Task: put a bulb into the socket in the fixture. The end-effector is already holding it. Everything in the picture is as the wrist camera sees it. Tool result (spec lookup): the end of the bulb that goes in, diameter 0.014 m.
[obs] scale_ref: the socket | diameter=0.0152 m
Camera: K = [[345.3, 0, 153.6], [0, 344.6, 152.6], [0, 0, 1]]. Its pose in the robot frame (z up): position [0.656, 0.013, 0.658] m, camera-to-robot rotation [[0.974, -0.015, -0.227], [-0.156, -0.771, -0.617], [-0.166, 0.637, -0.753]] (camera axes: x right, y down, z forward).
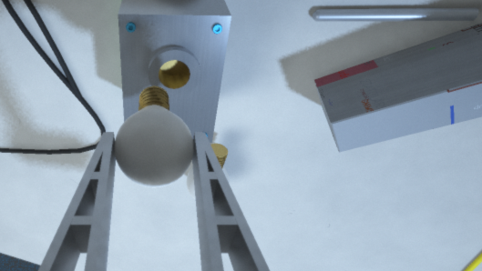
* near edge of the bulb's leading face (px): (153, 85)
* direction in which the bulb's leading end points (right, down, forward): [0.00, -0.74, 0.67]
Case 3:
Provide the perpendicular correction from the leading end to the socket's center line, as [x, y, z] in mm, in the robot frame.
[10.1, 4.2, -1.4]
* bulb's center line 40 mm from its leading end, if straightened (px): (152, 152)
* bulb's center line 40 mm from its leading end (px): (154, 162)
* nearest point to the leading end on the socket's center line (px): (174, 86)
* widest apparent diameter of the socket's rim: 32 px
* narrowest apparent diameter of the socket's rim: 29 px
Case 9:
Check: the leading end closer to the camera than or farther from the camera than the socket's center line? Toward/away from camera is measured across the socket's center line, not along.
farther
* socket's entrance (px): (174, 74)
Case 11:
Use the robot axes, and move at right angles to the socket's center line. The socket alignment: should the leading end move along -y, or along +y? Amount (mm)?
+y, 4.2 mm
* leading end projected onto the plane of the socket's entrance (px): (154, 85)
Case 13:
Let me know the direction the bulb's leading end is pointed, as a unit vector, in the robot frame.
[-0.14, 0.15, -0.98]
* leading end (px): (154, 97)
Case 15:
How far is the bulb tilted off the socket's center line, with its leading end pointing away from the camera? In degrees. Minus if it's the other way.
-7
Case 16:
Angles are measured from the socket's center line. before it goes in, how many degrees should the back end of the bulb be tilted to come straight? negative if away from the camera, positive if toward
+7°
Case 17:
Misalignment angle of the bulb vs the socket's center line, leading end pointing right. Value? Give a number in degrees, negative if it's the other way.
-1
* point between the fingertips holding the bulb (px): (154, 143)
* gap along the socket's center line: 11.2 mm
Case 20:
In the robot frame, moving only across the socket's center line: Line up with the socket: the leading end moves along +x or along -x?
+x
